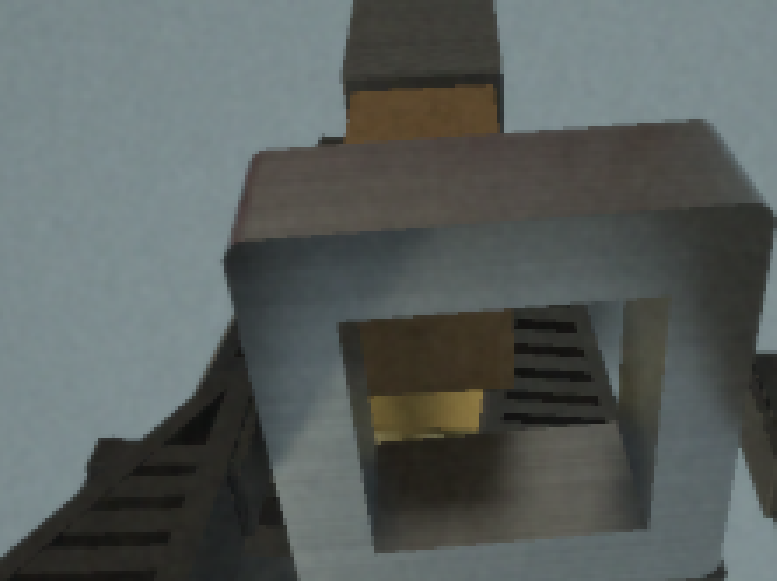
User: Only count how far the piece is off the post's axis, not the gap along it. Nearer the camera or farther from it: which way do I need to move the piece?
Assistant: Farther from it.
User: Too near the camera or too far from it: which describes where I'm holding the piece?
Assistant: Too near the camera.
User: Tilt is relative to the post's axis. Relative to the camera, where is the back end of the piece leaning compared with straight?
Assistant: Toward the camera
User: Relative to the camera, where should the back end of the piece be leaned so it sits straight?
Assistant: Away from the camera
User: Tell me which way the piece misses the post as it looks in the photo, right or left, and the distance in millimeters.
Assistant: Right, 7.9 millimeters
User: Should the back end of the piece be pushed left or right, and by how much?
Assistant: Left, 2°
